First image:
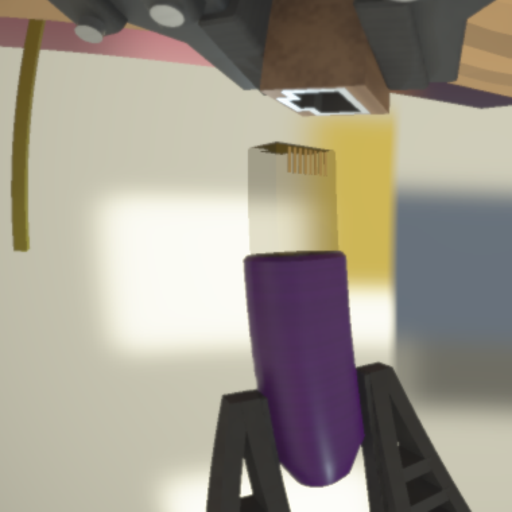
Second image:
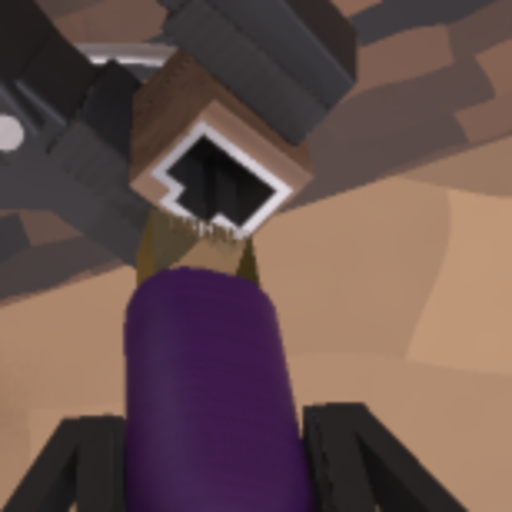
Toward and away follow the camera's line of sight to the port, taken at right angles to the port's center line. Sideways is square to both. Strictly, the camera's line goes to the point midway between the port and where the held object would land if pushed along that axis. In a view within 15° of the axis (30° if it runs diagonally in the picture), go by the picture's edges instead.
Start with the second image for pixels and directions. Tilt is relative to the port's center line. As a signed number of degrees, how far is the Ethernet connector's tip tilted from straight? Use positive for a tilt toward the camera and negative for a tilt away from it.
-2°
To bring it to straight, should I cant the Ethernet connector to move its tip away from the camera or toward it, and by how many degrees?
Tip toward the camera, 2°
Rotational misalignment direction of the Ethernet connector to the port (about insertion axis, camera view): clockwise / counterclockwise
counterclockwise
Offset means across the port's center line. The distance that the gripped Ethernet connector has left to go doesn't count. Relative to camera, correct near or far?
Near
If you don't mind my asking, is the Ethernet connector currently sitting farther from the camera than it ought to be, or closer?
farther
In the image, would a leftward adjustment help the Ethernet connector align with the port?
No
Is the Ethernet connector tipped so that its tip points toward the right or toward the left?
Its tip points toward the left.
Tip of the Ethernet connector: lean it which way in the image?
Right
